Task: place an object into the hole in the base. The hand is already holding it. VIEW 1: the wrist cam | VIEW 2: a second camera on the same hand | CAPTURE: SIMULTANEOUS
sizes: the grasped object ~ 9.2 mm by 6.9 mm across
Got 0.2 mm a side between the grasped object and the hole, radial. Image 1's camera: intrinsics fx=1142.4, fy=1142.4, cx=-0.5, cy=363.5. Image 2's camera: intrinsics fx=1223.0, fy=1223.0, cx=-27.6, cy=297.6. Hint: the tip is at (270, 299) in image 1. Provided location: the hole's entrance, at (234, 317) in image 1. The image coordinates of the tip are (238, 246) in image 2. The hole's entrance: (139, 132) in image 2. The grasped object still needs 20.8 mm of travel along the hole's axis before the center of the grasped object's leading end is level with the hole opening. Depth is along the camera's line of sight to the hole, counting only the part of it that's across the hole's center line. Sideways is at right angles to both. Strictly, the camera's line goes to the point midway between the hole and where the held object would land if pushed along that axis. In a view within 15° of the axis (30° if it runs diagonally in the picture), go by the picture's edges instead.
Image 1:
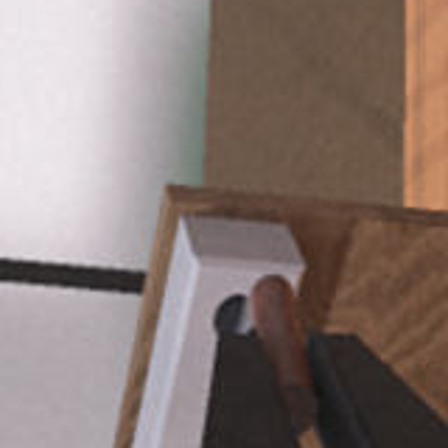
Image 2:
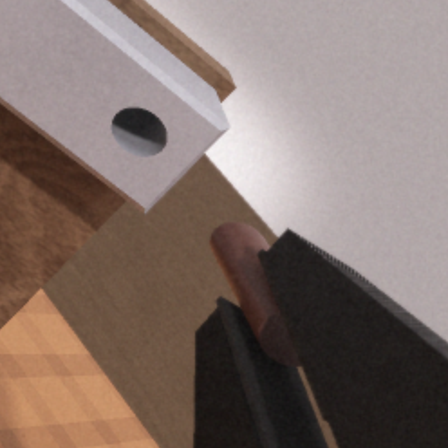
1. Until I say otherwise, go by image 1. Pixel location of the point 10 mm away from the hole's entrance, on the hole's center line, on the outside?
(244, 348)

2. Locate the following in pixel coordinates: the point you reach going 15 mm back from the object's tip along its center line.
(280, 353)

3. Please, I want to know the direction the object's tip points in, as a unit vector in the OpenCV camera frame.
[0.11, -0.55, 0.83]

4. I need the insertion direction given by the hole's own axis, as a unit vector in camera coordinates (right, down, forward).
[0.00, -0.55, 0.84]

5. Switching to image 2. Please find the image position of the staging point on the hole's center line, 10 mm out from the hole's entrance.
(146, 159)

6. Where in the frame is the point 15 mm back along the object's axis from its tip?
(264, 290)

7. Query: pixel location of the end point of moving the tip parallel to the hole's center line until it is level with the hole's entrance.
(216, 183)

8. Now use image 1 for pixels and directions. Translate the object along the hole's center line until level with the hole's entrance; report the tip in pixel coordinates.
(246, 238)

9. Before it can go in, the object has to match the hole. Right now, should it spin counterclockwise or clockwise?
clockwise

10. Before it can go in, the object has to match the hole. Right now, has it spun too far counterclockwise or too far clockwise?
counterclockwise

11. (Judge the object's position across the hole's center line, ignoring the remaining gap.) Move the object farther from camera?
Yes

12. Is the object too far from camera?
No

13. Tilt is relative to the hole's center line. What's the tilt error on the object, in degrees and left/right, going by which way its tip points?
6° right

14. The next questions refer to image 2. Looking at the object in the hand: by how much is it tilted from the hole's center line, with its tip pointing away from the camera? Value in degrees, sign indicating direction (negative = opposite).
4

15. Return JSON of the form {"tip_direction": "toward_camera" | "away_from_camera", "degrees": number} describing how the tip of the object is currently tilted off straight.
{"tip_direction": "away_from_camera", "degrees": 4}

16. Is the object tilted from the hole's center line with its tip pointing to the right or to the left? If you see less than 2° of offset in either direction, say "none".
left

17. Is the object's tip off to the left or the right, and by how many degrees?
The left, 4°
